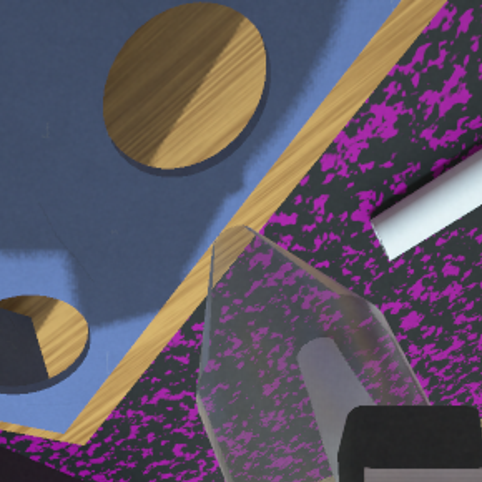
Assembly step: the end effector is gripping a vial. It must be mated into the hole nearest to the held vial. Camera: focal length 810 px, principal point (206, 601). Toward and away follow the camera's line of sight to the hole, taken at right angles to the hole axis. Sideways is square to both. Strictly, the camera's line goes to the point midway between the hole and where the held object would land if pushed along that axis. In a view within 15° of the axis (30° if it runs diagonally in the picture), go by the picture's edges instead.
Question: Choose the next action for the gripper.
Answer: Shift the vial 2.9 mm right. Then slide it straight in.
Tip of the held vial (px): (234, 245)
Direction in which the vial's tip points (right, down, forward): [-0.31, -0.87, 0.38]
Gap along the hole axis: 31.3 mm
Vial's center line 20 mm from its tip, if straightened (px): (280, 347)
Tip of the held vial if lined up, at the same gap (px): (251, 234)
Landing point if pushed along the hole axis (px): (172, 108)
